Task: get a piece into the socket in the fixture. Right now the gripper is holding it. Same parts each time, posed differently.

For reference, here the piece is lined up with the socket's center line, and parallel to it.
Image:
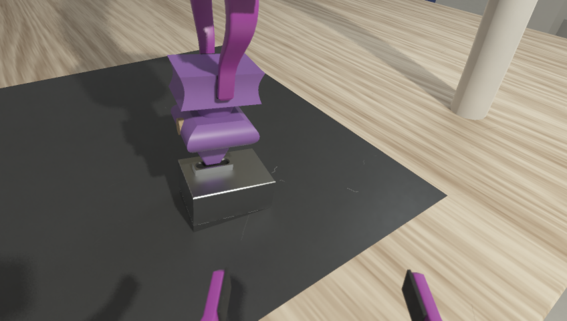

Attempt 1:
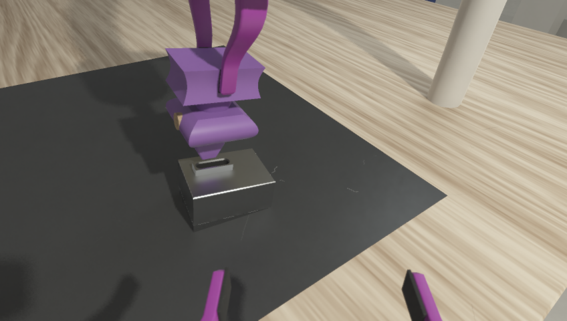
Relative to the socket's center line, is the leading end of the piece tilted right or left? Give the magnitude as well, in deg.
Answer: left, 2°
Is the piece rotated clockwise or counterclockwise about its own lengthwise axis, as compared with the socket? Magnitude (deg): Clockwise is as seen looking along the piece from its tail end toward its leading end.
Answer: counterclockwise, 5°
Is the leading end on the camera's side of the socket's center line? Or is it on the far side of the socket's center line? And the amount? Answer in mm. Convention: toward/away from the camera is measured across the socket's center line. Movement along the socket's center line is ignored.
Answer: far side, 3 mm
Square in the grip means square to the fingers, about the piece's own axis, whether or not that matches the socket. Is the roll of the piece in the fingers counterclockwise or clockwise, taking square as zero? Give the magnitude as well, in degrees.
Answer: 0°
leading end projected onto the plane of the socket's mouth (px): x=208, y=161
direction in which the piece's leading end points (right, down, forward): [-0.18, 0.80, 0.58]
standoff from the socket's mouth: 4 mm

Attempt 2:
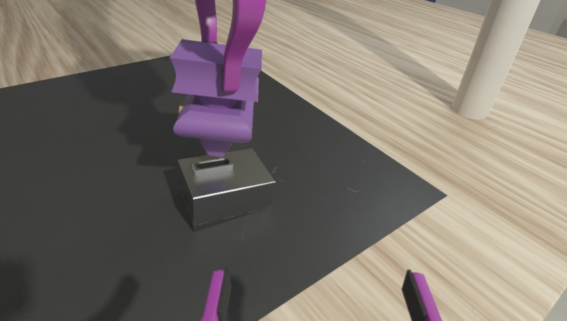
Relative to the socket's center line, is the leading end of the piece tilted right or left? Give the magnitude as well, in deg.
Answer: 0°
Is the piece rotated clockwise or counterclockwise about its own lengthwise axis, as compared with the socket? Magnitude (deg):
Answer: clockwise, 24°
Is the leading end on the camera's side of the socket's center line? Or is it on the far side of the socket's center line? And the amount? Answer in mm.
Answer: far side, 1 mm
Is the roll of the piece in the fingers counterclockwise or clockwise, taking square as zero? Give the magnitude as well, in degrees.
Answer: clockwise, 24°
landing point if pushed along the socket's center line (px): x=215, y=162
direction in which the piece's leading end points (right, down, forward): [-0.15, 0.80, 0.58]
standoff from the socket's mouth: 8 mm

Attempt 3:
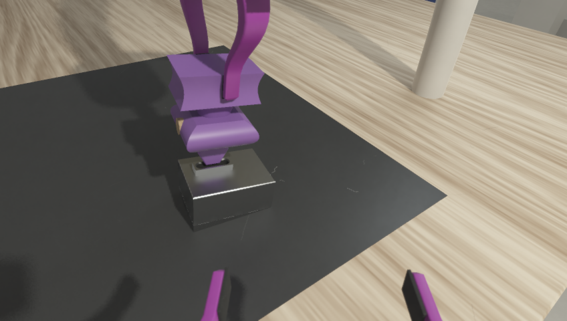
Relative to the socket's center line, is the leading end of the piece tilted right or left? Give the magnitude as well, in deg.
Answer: 0°
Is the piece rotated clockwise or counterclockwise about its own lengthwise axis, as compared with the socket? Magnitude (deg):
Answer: 0°
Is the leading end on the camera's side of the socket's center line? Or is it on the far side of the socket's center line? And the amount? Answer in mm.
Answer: 0 mm
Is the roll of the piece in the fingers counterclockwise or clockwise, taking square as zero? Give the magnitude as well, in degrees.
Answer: clockwise, 10°
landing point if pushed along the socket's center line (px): x=212, y=162
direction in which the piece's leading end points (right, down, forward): [-0.14, 0.80, 0.58]
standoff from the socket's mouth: 0 mm

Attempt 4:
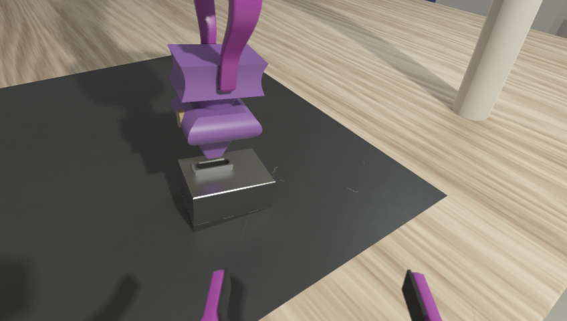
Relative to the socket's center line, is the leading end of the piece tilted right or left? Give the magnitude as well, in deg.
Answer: 0°
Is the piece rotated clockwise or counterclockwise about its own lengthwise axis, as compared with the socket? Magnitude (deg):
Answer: 0°
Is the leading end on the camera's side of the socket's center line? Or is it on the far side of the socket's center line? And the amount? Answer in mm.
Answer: camera's side, 3 mm
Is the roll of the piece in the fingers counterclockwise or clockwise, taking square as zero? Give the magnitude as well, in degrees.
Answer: 0°
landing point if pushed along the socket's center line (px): x=213, y=165
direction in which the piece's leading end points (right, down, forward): [-0.15, 0.80, 0.58]
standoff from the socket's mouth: 9 mm

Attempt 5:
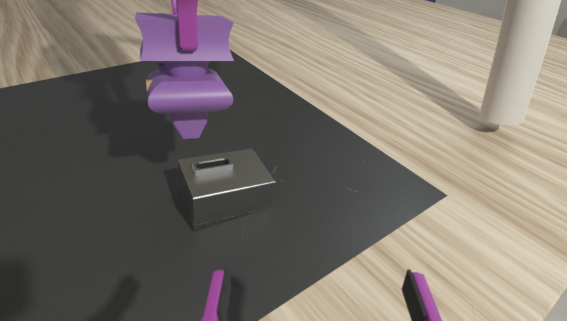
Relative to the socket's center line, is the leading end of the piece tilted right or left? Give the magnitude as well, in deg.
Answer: right, 3°
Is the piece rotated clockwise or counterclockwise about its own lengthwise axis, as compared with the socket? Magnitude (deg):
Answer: clockwise, 7°
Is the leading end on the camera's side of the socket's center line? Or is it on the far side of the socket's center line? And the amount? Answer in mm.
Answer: camera's side, 5 mm
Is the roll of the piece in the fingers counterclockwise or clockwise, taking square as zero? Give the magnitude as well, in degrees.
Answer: 0°
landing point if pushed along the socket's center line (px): x=191, y=166
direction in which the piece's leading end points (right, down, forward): [-0.07, 0.88, 0.47]
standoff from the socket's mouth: 28 mm

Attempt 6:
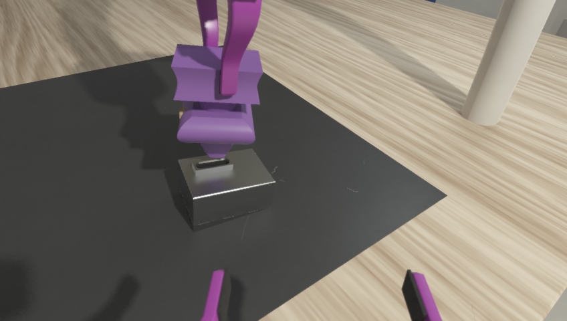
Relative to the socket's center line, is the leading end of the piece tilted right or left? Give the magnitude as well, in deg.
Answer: right, 1°
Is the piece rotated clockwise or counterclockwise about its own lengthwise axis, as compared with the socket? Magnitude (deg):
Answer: clockwise, 18°
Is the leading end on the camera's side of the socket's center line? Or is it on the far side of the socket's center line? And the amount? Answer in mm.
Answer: far side, 2 mm
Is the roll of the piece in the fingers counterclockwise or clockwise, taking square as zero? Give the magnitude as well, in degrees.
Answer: clockwise, 16°
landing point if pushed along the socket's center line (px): x=216, y=161
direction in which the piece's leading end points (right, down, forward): [-0.14, 0.78, 0.61]
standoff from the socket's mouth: 5 mm

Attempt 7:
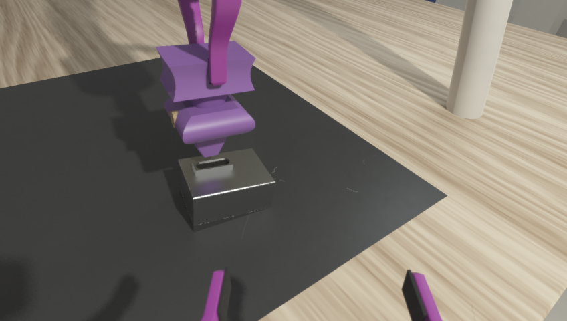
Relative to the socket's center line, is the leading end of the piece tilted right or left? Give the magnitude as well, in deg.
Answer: right, 4°
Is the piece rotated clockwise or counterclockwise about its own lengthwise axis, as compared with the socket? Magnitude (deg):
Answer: counterclockwise, 2°
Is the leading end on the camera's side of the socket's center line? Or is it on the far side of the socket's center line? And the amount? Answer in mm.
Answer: far side, 1 mm
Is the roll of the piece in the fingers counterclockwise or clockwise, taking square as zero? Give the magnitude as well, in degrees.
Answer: 0°
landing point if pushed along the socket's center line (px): x=210, y=162
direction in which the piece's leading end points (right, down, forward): [-0.08, 0.81, 0.58]
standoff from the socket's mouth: 7 mm
